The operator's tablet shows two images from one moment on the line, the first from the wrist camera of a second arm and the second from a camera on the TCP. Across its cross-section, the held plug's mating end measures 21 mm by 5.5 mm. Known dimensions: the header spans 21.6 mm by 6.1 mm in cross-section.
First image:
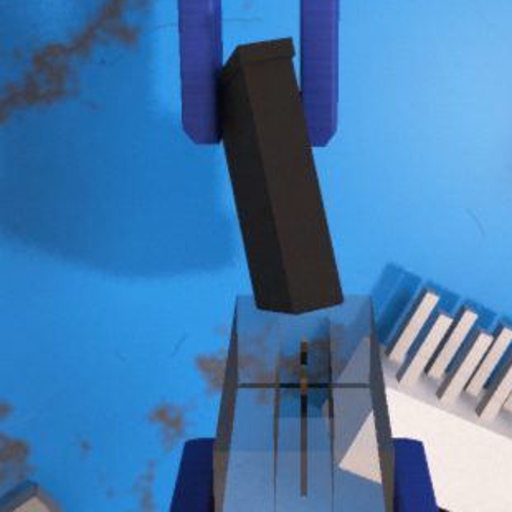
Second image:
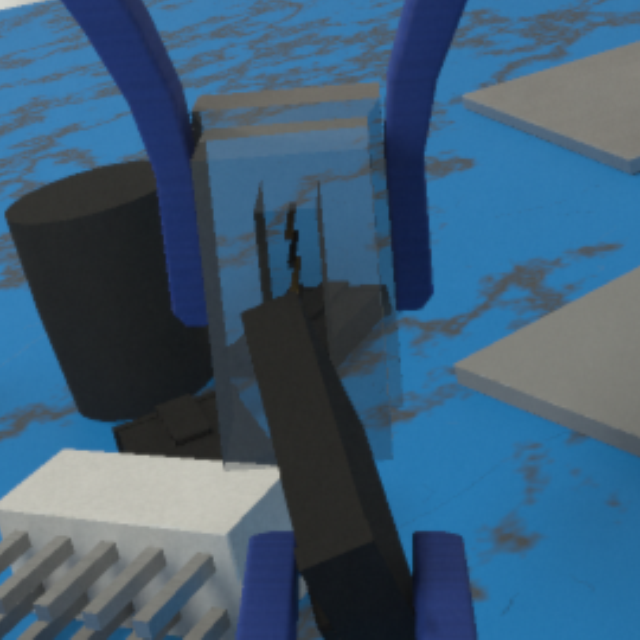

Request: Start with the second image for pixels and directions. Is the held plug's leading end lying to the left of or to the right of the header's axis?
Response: Right

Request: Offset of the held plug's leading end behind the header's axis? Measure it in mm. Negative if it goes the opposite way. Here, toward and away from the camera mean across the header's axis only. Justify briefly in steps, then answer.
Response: The second image: leading end at (304, 369), header at (294, 314)
The first image: leading end at (297, 307), header at (303, 361)
Let g be the gap along the axis, d the offset away from the second image's camera, and s the offset to the right in the second image
s ≈ 1.4 mm
In the second image it looks 5.1 mm out along the axis: 0.38 g + 0.92 d - 0.01 s = 5.1
In the first image it looks 6.0 mm out along the axis: 0.86 g + 0.5 d + 0.09 s = 6.0
Solving: g = 4.7 mm, d = 3.6 mm
Answer: +3.6

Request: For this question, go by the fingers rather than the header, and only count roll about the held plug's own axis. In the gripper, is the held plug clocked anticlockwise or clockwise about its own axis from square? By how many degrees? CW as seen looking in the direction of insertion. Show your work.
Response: Across its leading end, its midline runs from (277, 380) to (330, 358)
Square in the fingers, that would run from (275, 375) to (331, 364)
So it's rolled about 18° anticlockwise
Answer: 18 degrees anticlockwise

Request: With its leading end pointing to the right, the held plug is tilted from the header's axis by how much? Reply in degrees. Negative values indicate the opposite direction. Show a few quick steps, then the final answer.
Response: Leading end at (304, 369)
20 mm back along its center line: (353, 541)
If it were straight, that would be at (295, 474)
The difference has a component of 65.3 px to the right
At about 12.08 px/mm, that's 65.3 / 12.08 = 5.4 mm
Its back end leans asin(5.4 / 20) = 16° that way, so its leading end points to the left
Answer: -16

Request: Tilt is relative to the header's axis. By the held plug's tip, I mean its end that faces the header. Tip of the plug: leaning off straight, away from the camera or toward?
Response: Toward

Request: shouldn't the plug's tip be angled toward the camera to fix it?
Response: no

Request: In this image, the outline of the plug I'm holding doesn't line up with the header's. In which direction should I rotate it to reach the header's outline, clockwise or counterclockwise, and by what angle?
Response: Clockwise, 16°.

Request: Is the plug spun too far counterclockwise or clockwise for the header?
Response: Counterclockwise

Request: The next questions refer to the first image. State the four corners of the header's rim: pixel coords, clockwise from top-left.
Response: (278, 315), (328, 315), (334, 417), (273, 417)

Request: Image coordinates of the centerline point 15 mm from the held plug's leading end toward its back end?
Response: (270, 178)

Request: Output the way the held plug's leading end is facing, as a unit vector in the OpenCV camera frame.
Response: [0.21, 0.97, -0.12]

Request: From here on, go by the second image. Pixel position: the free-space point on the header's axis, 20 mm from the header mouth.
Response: (284, 405)

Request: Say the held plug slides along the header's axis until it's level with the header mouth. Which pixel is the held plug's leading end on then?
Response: (305, 349)

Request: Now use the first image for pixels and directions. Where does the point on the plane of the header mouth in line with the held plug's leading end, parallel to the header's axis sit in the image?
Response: (297, 344)
